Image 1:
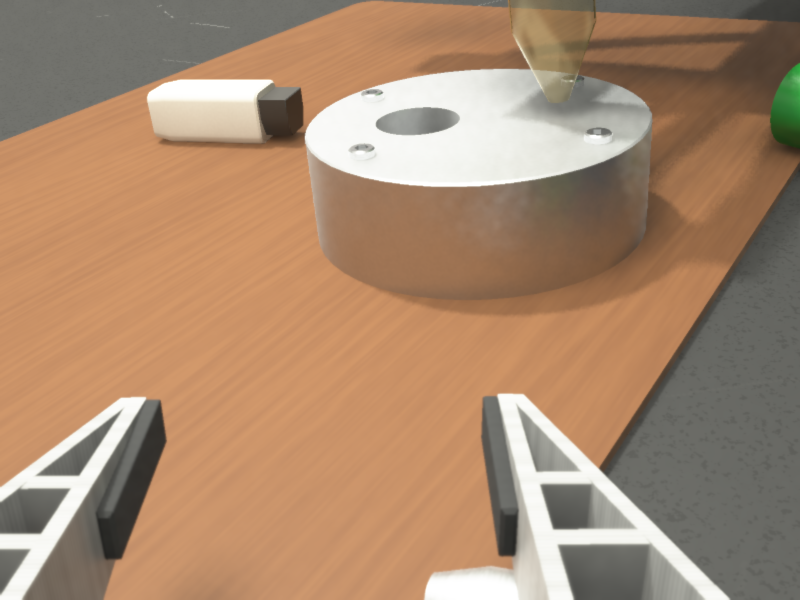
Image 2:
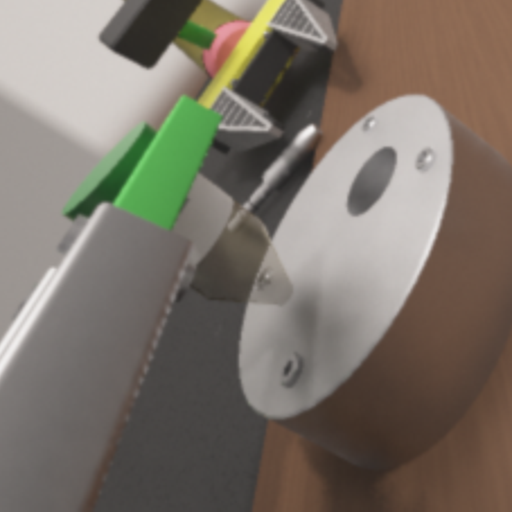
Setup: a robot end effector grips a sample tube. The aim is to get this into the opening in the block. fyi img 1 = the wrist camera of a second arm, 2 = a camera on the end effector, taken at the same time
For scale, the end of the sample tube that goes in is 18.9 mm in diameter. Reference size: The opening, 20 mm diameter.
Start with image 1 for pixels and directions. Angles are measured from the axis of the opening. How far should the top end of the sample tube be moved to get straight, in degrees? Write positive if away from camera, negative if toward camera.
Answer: -2°
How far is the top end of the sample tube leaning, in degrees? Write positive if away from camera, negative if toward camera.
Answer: +2°
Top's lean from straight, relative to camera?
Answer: 2° away from the camera.
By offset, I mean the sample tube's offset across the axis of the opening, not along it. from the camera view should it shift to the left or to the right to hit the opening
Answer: to the left
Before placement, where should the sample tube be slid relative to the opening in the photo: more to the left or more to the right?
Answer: It should be slid more to the left.
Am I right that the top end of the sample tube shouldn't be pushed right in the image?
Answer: No
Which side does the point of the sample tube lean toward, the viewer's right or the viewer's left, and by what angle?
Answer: The viewer's right, 4°
